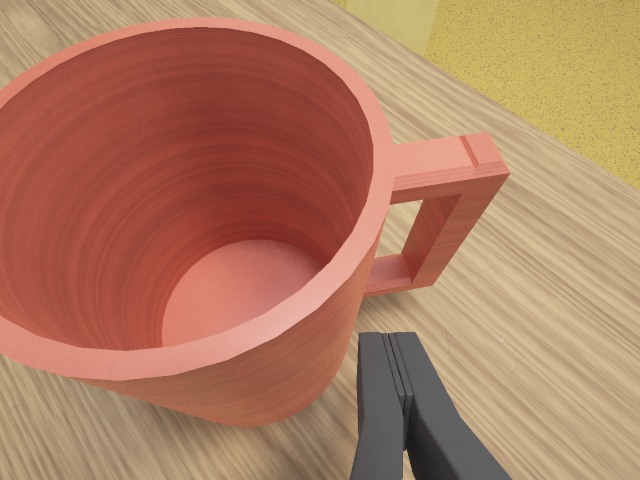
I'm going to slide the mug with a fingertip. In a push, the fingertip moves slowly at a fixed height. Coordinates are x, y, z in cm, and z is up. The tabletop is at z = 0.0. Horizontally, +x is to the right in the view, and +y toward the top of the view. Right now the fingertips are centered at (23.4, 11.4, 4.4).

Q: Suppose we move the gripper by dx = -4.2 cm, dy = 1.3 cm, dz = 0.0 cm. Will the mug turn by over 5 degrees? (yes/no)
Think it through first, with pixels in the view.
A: The push goes from (385, 358) to (227, 310).
In the view, it goes mostly left.
The center of mass is at (255, 273).
The push's line passes below the center of mass.
Pushing left, below the center of mass, turns it clockwise.
Answer: yes

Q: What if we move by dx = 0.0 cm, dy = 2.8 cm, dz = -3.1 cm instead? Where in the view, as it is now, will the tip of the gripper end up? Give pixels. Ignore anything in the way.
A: (365, 298)

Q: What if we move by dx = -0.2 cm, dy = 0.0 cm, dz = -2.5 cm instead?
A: (366, 375)
